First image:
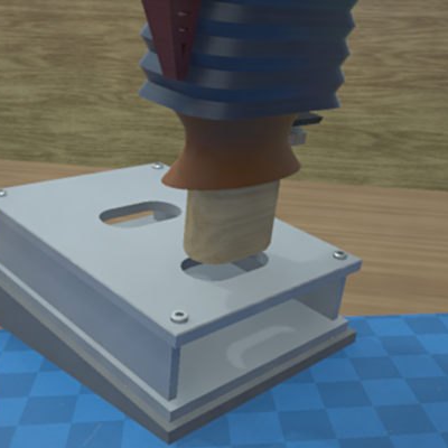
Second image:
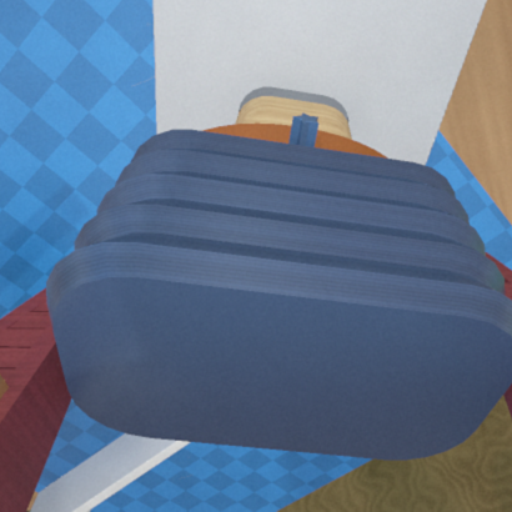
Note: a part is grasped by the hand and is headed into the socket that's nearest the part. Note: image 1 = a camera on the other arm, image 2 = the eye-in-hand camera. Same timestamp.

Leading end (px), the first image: (227, 247)
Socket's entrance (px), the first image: (226, 262)
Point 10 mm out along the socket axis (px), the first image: (229, 232)
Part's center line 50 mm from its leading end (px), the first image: (247, 81)
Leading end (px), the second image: (293, 128)
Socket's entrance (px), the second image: (293, 121)
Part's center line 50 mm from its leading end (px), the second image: (289, 243)
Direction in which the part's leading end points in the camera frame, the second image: [0.01, -0.57, 0.82]
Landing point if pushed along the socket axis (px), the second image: (293, 121)
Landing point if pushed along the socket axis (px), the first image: (226, 262)
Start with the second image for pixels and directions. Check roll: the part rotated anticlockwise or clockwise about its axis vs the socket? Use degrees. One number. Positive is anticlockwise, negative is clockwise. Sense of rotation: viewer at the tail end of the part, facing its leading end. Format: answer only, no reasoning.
0
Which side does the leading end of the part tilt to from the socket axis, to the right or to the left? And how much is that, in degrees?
0°
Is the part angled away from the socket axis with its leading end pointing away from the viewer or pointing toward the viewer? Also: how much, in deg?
0°
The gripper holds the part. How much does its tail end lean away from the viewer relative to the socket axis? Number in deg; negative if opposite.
0
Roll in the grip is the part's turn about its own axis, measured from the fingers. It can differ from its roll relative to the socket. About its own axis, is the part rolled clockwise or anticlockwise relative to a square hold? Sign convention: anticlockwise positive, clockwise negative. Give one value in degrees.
-10
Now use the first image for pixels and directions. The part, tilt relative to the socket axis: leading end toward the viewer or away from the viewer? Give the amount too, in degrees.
0°
